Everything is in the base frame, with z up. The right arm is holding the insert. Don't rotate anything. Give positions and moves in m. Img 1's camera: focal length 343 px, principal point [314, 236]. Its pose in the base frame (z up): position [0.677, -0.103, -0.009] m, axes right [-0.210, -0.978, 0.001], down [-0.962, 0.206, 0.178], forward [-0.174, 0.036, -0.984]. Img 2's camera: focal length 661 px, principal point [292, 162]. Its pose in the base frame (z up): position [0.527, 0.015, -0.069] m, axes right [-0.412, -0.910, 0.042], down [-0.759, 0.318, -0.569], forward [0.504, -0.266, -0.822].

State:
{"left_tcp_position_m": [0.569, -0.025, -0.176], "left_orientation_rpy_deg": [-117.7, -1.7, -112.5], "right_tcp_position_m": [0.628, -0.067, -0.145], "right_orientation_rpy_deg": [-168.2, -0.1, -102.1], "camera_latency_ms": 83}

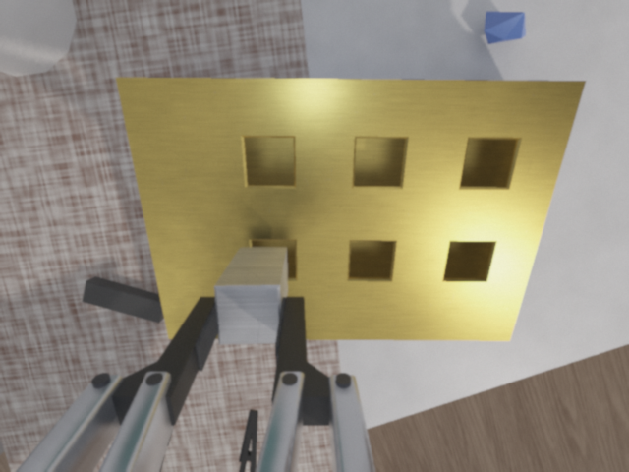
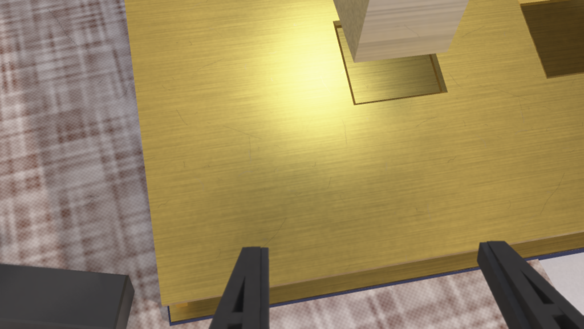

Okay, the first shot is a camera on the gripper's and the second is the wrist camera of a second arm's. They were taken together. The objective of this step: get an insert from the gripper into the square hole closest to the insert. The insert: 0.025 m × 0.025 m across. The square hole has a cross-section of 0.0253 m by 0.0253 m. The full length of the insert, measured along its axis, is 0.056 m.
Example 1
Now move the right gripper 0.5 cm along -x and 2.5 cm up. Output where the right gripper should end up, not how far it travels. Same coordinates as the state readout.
[0.623, -0.067, -0.120]
